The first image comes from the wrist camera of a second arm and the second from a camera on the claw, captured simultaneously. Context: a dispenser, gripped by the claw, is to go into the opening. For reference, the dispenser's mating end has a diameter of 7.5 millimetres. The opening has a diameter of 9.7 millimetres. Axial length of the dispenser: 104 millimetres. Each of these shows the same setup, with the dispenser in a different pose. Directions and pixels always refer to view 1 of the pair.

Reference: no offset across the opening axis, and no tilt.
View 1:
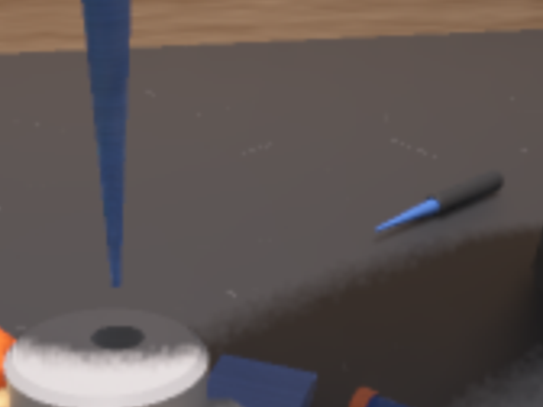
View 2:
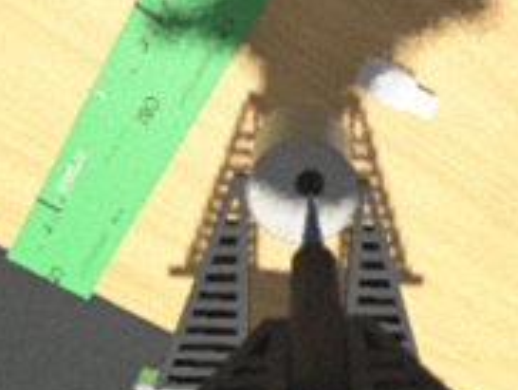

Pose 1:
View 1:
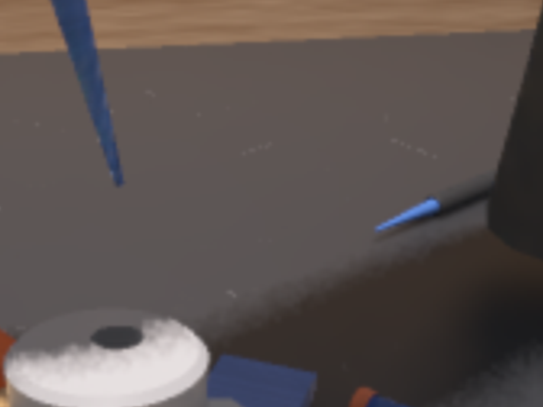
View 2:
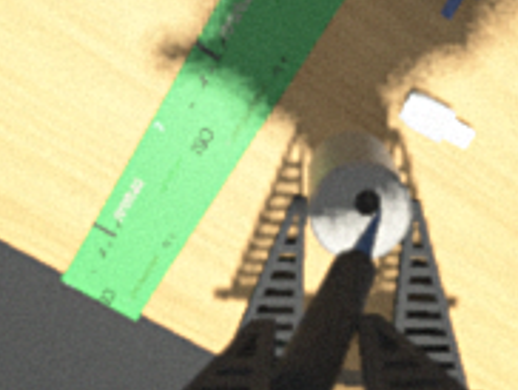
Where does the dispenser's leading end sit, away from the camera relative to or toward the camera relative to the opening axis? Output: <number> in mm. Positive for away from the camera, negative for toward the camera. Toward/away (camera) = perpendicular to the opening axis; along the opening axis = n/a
6.0
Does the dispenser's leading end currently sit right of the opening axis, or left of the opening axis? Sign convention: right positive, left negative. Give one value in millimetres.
1.2
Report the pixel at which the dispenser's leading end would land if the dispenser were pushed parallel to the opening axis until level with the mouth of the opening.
(123, 322)

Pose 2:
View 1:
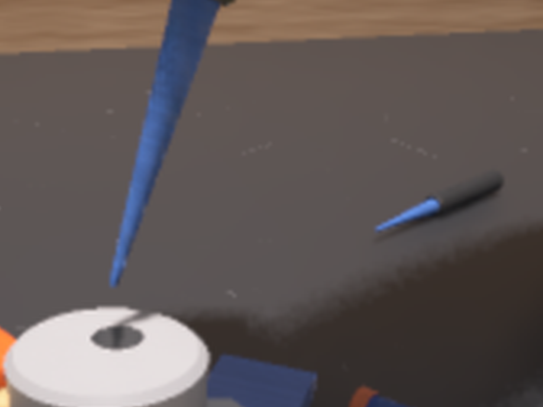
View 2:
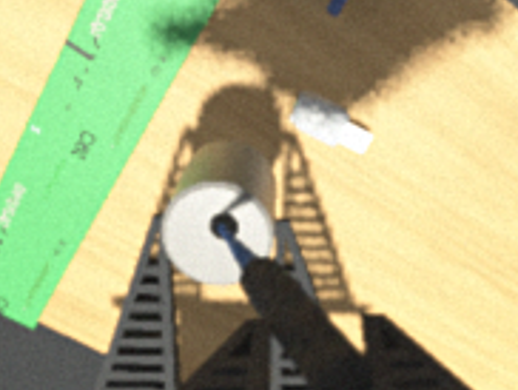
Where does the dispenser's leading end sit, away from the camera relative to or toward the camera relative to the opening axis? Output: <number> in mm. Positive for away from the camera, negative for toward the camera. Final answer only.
3.5
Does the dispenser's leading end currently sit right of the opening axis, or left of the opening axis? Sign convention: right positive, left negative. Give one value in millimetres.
-0.5
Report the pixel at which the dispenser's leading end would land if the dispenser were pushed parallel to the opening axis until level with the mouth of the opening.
(114, 328)

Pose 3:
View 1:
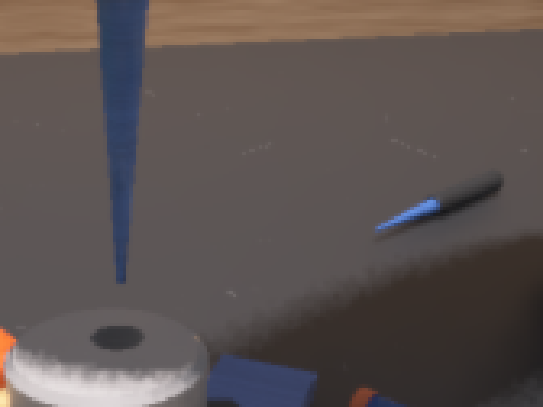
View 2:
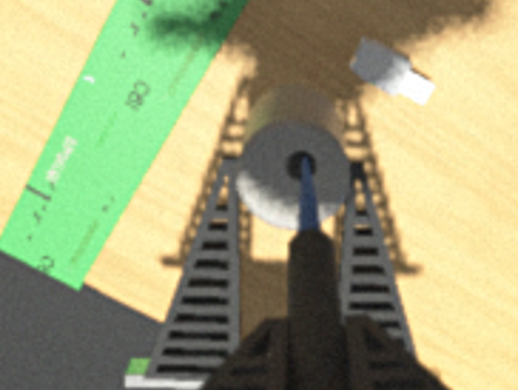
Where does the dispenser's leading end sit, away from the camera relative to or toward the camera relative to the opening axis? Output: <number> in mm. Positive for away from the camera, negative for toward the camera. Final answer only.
4.9
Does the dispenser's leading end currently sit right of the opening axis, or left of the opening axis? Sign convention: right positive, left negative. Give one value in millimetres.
0.9
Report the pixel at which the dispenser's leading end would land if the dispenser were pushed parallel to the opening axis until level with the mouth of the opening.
(122, 325)
